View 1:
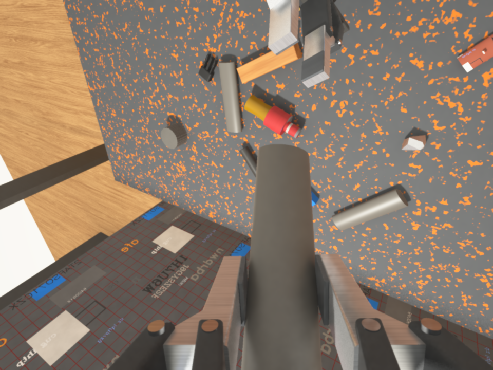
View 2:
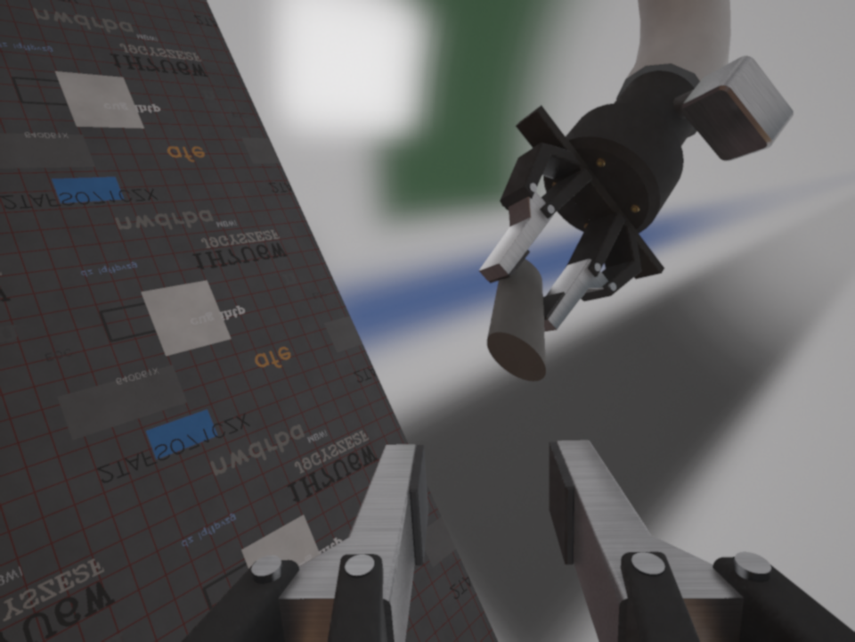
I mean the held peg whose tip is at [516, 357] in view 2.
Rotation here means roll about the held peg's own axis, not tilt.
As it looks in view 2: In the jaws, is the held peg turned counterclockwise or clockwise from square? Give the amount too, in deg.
Counterclockwise, 11°
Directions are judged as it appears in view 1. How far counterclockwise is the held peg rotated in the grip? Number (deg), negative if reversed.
-11
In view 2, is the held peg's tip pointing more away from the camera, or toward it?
Toward
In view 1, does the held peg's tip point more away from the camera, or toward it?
Away
